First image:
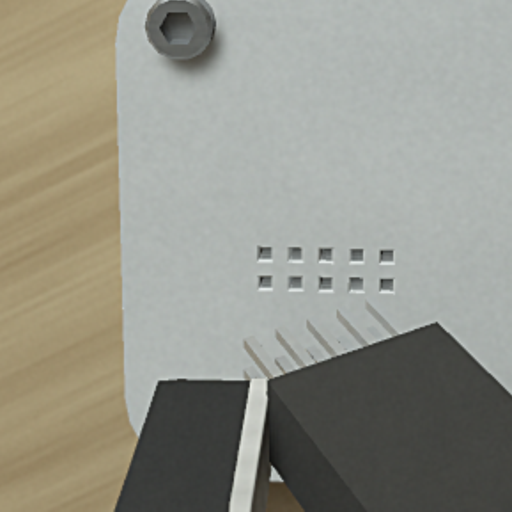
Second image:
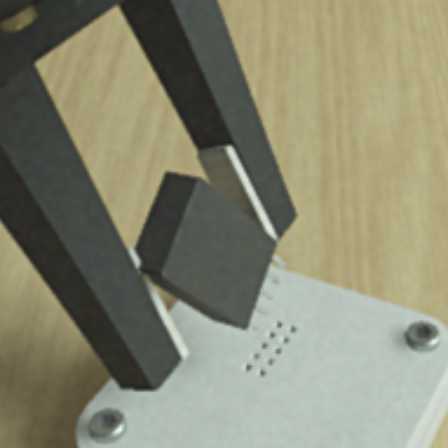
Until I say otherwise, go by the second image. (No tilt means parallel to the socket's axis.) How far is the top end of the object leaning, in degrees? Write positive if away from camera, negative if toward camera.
-26°
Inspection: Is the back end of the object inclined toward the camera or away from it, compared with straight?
The back end is inclined 26° toward the camera.
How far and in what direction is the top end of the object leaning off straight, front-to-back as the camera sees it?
26° toward the camera
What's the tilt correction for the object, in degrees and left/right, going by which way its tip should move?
23° left
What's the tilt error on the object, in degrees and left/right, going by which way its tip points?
23° right
